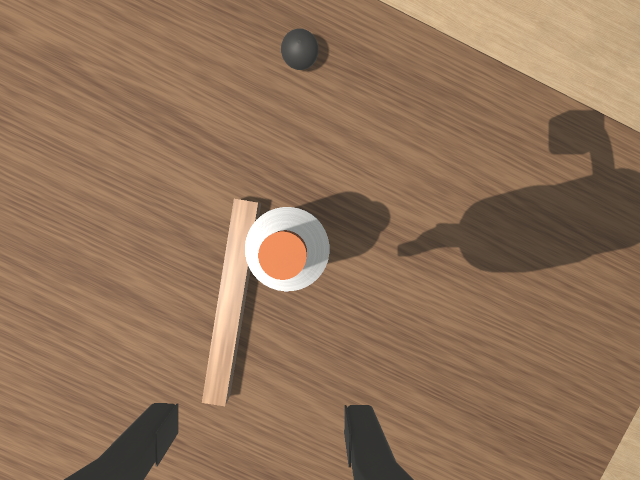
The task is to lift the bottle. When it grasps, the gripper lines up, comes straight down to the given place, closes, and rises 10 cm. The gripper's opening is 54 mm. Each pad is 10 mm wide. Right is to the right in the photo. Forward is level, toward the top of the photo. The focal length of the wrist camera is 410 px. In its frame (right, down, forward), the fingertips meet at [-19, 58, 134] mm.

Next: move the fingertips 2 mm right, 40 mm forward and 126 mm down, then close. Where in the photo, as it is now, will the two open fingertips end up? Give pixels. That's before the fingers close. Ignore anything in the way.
[247, 255] and [333, 256]

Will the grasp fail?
No
